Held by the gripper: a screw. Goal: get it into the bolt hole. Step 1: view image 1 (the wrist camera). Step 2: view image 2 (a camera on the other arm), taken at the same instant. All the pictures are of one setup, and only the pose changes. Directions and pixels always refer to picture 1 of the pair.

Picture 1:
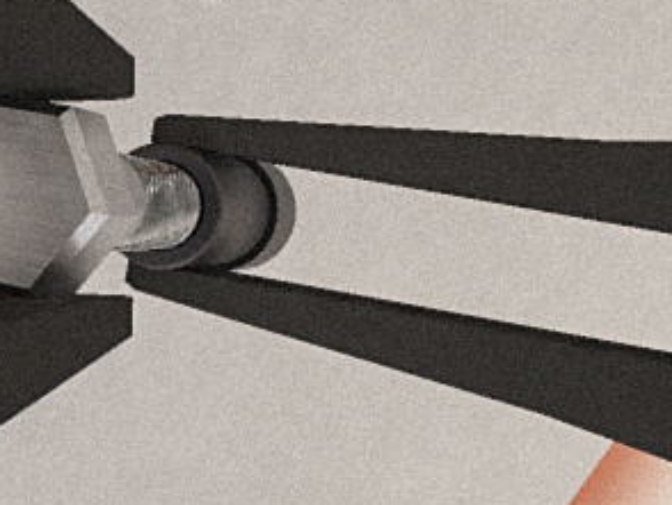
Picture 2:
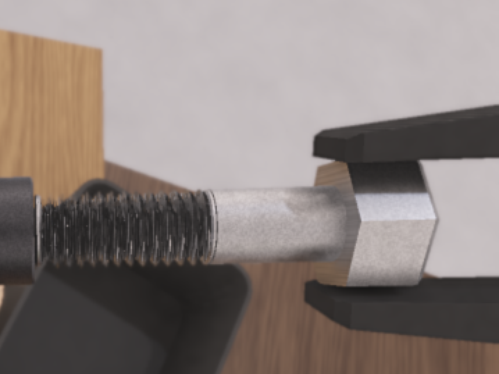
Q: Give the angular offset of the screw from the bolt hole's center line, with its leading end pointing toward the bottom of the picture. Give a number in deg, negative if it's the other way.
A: 0
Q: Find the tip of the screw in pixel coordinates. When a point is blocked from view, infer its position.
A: (159, 205)
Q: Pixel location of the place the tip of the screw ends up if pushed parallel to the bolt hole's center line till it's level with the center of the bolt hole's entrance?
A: (159, 205)

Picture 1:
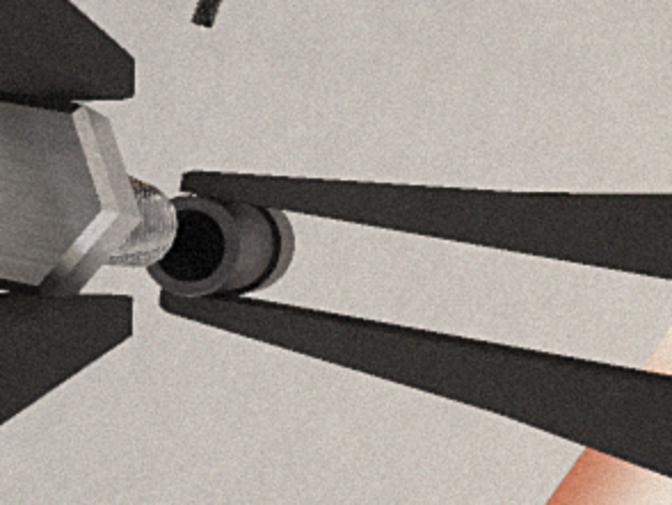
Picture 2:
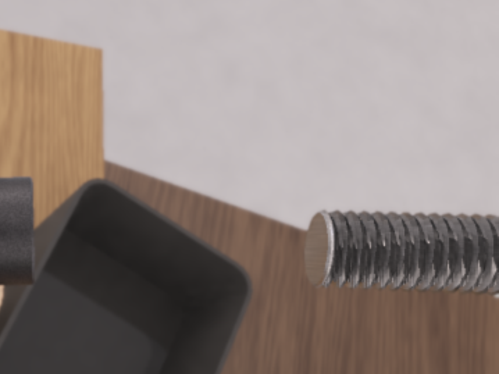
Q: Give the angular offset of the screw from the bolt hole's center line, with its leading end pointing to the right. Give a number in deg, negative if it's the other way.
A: -4
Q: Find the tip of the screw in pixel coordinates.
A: (135, 224)
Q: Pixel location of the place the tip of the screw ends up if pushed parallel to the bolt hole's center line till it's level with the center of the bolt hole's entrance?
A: (204, 226)

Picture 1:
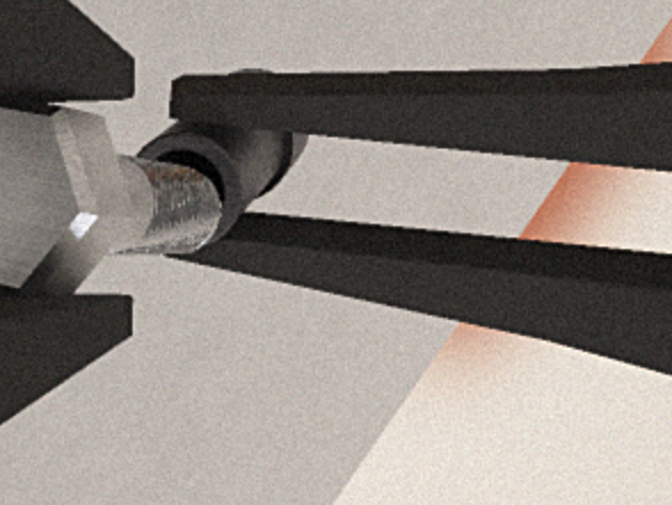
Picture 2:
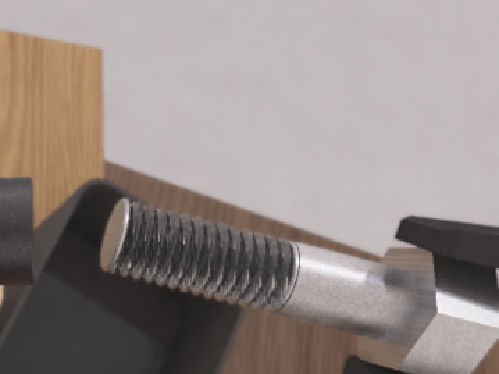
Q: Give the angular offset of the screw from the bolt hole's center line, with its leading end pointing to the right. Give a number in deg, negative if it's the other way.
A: +5
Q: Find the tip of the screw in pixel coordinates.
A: (180, 210)
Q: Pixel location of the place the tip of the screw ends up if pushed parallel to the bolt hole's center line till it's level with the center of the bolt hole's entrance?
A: (201, 188)
